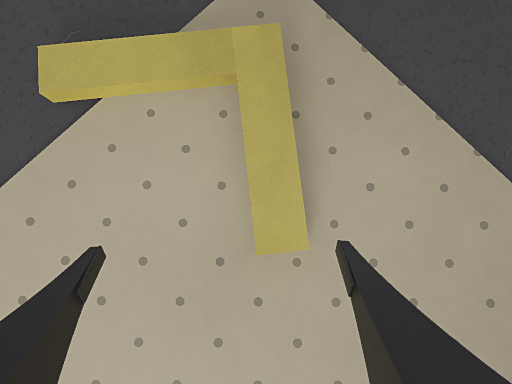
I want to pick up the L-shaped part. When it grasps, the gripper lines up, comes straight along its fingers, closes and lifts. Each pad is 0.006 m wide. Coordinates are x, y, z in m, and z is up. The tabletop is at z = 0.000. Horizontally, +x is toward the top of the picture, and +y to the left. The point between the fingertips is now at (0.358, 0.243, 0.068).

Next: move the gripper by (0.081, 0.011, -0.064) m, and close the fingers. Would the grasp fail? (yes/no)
yes

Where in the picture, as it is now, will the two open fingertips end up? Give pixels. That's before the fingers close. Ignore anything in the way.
(144, 103) and (283, 101)

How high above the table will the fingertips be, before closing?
0.004 m

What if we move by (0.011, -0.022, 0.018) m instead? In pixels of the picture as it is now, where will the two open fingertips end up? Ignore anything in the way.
(151, 217) and (422, 211)

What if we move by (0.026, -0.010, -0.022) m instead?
(154, 187) and (343, 183)

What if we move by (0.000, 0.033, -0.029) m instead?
(59, 246) and (244, 242)

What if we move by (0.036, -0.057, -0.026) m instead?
(263, 166) and (443, 163)
